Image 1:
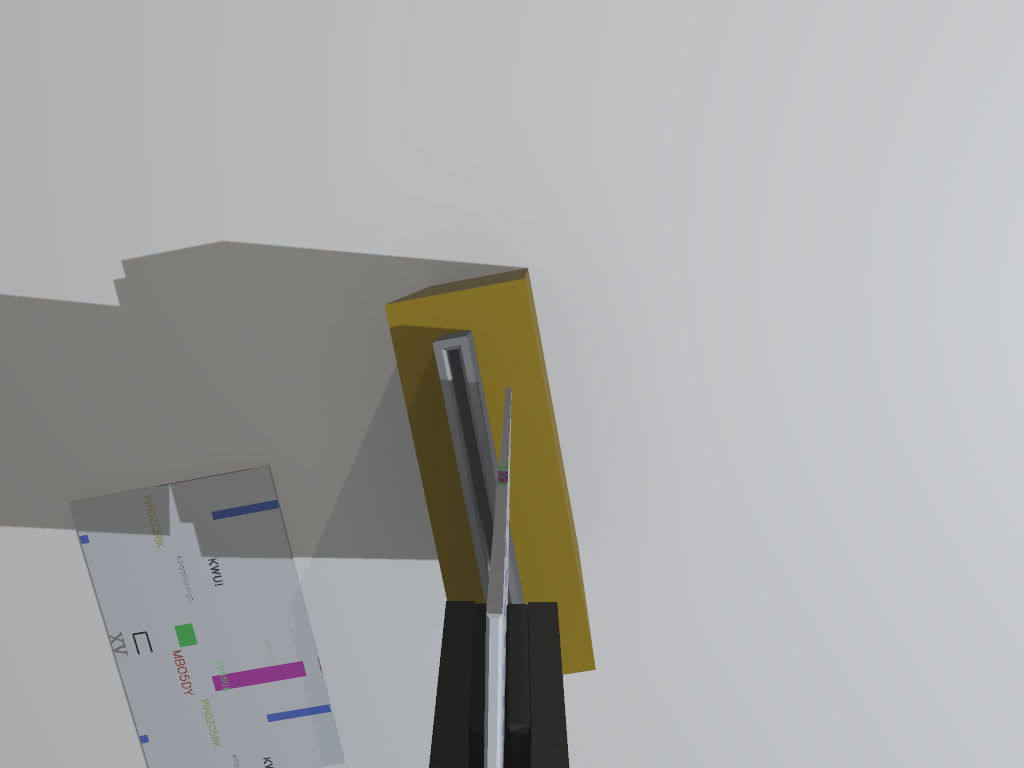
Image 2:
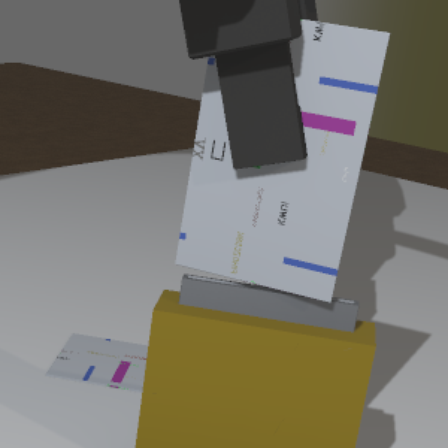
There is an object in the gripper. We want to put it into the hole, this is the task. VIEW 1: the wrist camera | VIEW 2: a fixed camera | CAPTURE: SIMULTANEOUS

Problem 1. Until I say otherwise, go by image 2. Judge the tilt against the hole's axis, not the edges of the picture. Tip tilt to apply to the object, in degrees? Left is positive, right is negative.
-2°
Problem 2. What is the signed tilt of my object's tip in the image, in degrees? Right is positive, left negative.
-2°
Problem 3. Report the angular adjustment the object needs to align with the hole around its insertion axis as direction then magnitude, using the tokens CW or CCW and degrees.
CCW 11
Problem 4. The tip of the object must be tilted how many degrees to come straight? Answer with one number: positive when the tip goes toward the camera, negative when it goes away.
+2°
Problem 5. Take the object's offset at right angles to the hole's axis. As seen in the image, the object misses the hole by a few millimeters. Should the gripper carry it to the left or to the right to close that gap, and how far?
To the right, 6.4 mm
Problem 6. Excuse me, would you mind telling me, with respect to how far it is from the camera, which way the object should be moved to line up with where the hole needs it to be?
Farther from the camera
